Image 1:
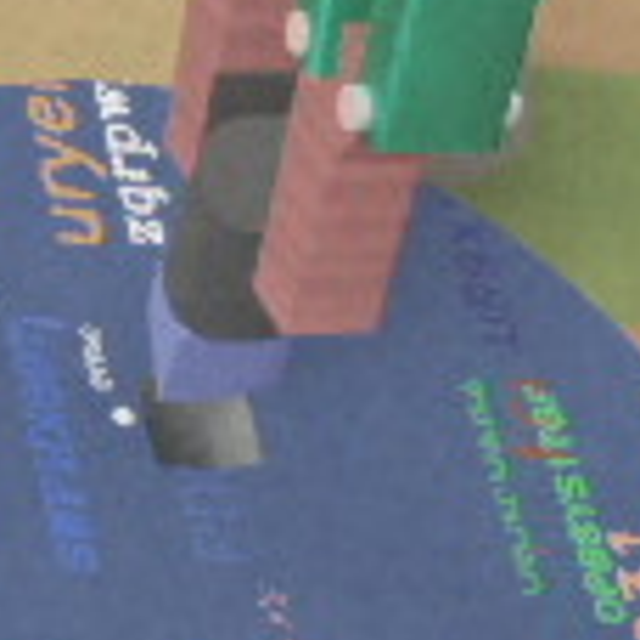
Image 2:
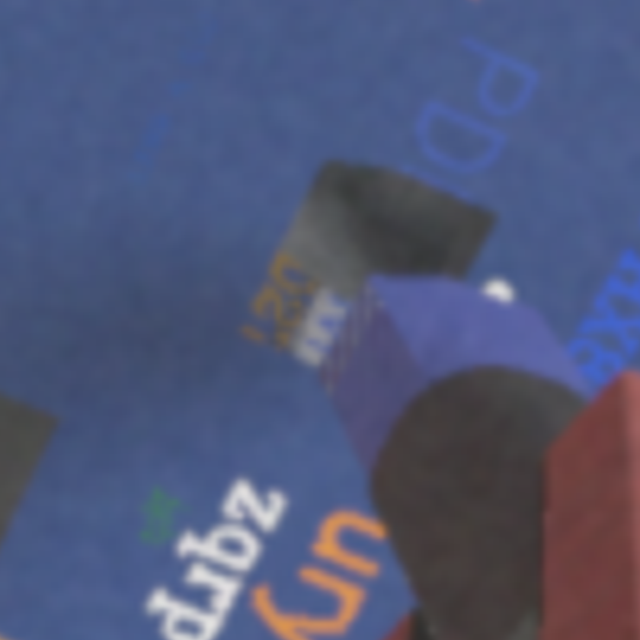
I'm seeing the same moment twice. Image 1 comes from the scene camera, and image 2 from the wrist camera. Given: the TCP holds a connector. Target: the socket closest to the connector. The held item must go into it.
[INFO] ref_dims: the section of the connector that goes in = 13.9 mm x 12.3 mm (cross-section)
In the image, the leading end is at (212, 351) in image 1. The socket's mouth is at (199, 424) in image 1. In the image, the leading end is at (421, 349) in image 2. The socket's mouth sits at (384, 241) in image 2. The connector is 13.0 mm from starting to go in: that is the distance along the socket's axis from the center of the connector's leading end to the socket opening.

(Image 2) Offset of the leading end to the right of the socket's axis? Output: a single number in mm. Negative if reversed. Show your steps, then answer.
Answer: Leading end at (421, 349), socket at (384, 241)
Gap along the axis ≈ 13.0 mm
Pushed straight in, it lands at (435, 268)
Its miss has a component of 55.0 px right
Scale that way ≈ 12.42 px/mm
Offset = 55.0 / 12.42 = 4.4 mm
So: 4.4

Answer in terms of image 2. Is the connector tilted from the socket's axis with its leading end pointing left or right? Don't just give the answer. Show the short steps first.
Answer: Leading end at (421, 349)
20 mm back along its center line: (504, 493)
If it were straight, that would be at (396, 501)
The difference has a component of 104.8 px right
At about 14.89 px/mm, that's 104.8 / 14.89 = 7.0 mm
Its tail end leans asin(7.0 / 20) = 20° that way, so its leading end points left
So: left

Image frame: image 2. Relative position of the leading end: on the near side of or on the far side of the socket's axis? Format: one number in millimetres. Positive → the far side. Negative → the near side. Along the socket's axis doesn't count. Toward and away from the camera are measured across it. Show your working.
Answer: Image 2: leading end at (421, 349), socket at (384, 241)
Image 1: leading end at (212, 351), socket at (199, 424)
Let g be the gap along the axis, d the offset away from image 2's camera, and s the offset to the right in image 2
s ≈ 4.4 mm
In image 2 it looks 7.4 mm out along the axis: 0.47 g + 0.88 d - 0.03 s = 7.4
In image 1 it looks 7.5 mm out along the axis: 0.72 g + 0.39 d - 0.57 s = 7.5
Solving: g = 13.0 mm, d = 1.6 mm
So: 1.6

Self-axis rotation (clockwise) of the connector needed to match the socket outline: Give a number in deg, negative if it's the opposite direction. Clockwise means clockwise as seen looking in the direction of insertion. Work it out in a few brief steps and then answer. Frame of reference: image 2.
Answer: Across its leading end, its midline runs from (385, 416) to (459, 281)
Matched to the socket, that would run from (388, 417) to (455, 280)
So it's rolled about 3° clockwise
So: -3
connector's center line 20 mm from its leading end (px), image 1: (241, 266)
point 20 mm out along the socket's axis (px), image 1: (276, 320)
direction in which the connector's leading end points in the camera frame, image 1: [-0.28, 0.56, 0.78]
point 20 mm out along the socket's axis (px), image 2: (356, 369)
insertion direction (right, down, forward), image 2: [-0.01, -0.47, 0.88]
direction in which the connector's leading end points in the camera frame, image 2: [-0.37, -0.45, 0.82]
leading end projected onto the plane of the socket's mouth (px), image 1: (163, 419)

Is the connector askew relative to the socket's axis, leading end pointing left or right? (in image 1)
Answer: right

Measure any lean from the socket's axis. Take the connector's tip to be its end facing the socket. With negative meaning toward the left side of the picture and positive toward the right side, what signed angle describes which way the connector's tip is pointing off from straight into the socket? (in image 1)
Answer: +8°
